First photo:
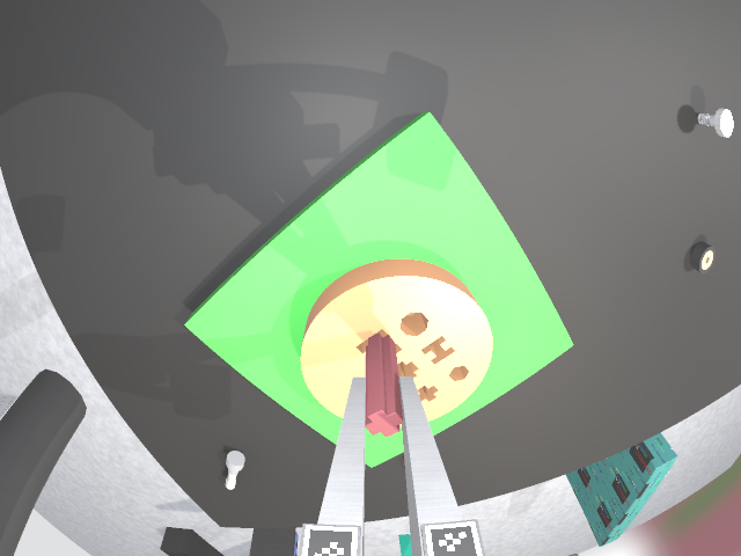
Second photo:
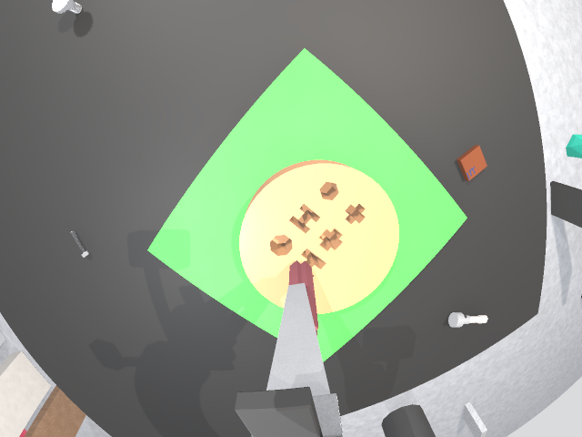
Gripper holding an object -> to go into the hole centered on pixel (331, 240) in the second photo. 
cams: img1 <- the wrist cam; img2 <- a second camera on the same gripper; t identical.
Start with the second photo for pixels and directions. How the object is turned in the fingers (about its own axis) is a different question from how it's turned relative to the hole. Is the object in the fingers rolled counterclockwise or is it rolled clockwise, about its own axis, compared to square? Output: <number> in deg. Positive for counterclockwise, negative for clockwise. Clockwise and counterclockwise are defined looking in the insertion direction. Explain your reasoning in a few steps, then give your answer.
Across its tip, its midline runs from (292, 275) to (308, 263)
Square in the fingers, that would run from (289, 271) to (310, 268)
So it's rolled about 32° counterclockwise
So: +32
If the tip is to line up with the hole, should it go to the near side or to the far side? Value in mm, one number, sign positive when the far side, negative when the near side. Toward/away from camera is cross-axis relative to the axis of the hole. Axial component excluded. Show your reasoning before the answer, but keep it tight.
The second photo: tip at (300, 269), hole at (331, 240)
The first photo: tip at (380, 344), hole at (404, 372)
Let g be the gap along the axis, d the offset away from the second photo's camera, and s the offset to the right in the second photo
s ≈ -29.3 mm
In the second photo it looks 8.8 mm out along the axis: 0.42 g + 0.9 d + 0.15 s = 8.8
In the first photo it looks -19.2 mm out along the axis: 0.66 g - 0.04 d + 0.75 s = -19.2
Solving: g = 5.0 mm, d = 12.3 mm
So: -12.3
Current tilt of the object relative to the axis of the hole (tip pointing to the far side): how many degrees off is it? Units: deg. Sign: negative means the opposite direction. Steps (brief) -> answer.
Tip at (300, 269)
10 mm back along its center line: (300, 276)
If it were straight, that would be at (301, 276)
The difference has a component of 0.5 px to the far side
At about 1.2 px/mm, that's 0.5 / 1.2 = 0.4 mm
Its tail end leans asin(0.4 / 10) = 2° that way, so its tip points to the near side
So: -2
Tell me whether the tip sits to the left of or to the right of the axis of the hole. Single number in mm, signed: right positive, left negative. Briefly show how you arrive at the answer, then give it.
Tip at (300, 269), hole at (331, 240)
Gap along the axis ≈ 4.9 mm
Pushed straight in, it lands at (299, 266)
Its miss has a component of 38.6 px left
Scale that way ≈ 1.32 px/mm
Offset = 38.6 / 1.32 = 29.2 mm
So: -29.2
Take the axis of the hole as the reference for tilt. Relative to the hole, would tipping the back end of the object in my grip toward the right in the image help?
Yes
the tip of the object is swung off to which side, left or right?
right
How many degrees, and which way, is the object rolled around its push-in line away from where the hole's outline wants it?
8° clockwise.
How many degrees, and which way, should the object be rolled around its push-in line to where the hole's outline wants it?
8° counterclockwise.
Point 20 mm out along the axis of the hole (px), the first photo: (408, 393)
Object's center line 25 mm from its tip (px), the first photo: (381, 369)
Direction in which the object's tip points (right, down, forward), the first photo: [0.00, -0.36, 0.93]
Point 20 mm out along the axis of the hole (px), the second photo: (336, 251)
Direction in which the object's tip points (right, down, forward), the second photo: [0.00, -0.36, 0.93]
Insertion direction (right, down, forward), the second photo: [-0.06, -0.30, 0.95]
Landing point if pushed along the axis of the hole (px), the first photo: (379, 339)
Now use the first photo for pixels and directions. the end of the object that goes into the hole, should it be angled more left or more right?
left
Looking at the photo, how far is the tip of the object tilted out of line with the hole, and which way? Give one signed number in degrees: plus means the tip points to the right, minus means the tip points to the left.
2°
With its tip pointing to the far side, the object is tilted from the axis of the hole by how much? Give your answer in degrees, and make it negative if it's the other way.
+5
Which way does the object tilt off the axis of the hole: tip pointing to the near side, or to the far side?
Far side
